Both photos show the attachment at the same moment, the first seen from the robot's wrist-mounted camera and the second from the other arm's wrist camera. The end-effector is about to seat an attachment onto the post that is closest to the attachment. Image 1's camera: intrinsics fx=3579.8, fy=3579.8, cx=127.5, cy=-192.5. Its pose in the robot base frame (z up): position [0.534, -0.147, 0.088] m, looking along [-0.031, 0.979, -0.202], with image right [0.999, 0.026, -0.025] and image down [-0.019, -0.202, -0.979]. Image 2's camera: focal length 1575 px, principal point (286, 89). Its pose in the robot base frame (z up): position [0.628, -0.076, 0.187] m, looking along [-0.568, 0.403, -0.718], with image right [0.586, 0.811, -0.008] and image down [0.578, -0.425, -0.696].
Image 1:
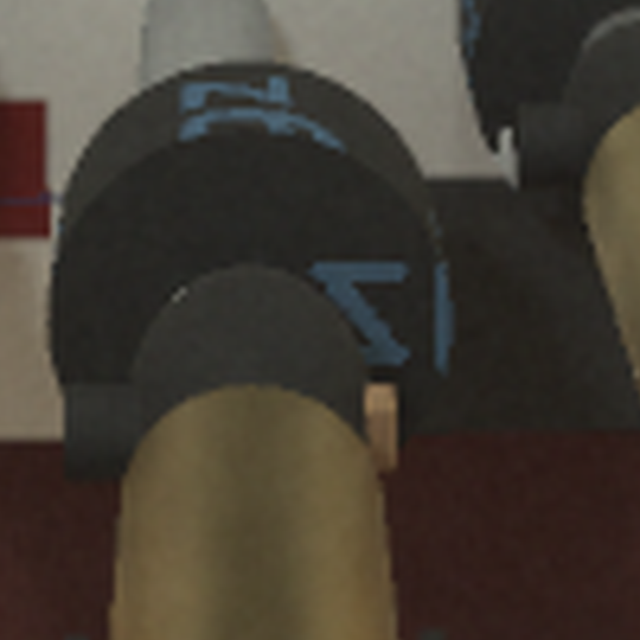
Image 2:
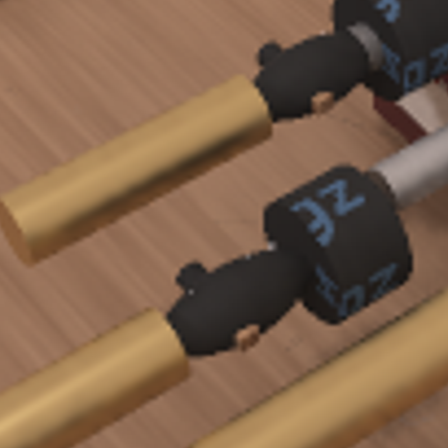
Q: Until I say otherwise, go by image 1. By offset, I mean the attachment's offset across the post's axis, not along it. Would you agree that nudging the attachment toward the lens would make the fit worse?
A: No
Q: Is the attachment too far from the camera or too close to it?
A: Too far from the camera, by 2 mm.
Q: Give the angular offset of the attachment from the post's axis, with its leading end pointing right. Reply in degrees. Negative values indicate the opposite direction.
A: 0
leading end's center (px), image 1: (247, 241)
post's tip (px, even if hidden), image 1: (203, 172)
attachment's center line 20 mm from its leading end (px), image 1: (250, 409)
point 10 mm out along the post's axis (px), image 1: (202, 245)
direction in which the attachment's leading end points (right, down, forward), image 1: [0.03, -0.21, 0.98]
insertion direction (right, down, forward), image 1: [0.03, -0.20, 0.98]
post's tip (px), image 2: (380, 192)
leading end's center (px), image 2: (371, 223)
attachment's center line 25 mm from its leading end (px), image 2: (201, 323)
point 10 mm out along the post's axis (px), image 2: (315, 229)
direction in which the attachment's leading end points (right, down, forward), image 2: [0.81, -0.43, 0.40]
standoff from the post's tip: 3 mm
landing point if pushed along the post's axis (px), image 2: (389, 213)
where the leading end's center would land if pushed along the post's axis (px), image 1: (246, 220)
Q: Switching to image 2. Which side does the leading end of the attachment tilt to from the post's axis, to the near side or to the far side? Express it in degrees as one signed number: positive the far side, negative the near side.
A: 0
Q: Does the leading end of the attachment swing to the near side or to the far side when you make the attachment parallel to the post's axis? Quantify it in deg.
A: 0 degrees
